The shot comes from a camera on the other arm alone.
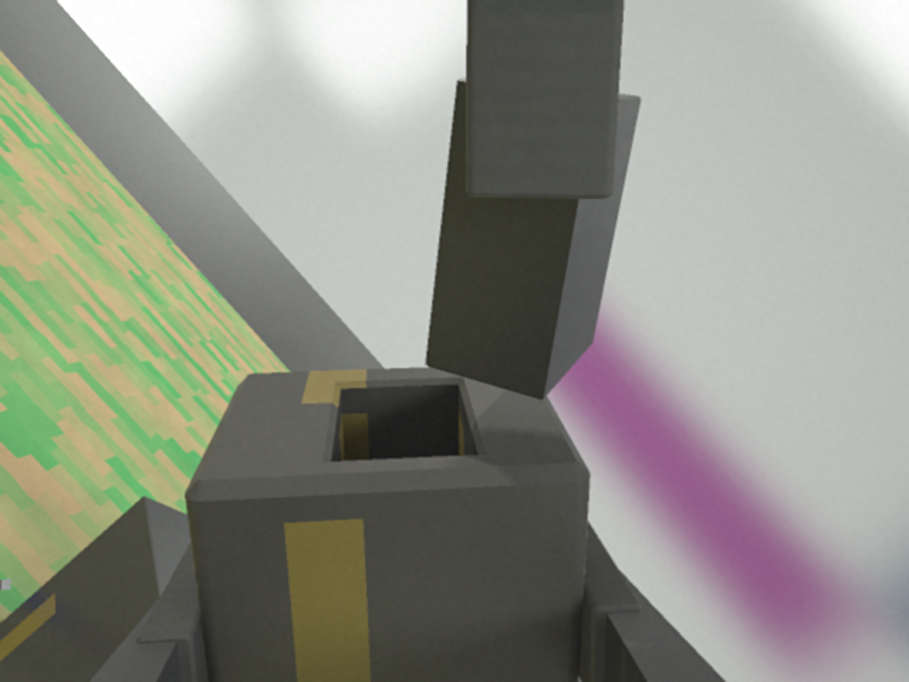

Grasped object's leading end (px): [514, 355]
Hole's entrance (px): [402, 413]
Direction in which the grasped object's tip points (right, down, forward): [-0.12, 0.93, 0.36]
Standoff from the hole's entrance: 10 mm
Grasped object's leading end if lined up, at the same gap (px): [400, 350]
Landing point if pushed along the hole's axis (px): [513, 420]
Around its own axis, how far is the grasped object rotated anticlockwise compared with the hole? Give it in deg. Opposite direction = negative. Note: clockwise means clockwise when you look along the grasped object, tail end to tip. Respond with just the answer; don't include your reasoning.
-30
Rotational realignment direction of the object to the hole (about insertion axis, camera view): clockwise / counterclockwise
counterclockwise
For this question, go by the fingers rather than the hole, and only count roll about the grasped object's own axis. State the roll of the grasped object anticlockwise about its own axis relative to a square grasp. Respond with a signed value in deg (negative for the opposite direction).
-17
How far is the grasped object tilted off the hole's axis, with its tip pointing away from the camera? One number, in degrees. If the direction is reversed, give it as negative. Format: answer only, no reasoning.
3
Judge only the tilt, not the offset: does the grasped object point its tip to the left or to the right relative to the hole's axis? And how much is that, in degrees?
Left, 7 degrees
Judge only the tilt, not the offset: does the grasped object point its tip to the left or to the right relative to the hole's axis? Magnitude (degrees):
Left, 7 degrees
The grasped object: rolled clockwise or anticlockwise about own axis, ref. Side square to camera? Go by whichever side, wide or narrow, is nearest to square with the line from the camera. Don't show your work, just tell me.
Clockwise
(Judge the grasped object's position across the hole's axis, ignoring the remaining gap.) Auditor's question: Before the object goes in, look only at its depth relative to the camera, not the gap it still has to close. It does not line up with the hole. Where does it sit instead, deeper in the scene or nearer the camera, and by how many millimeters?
Nearer the camera, 2 mm
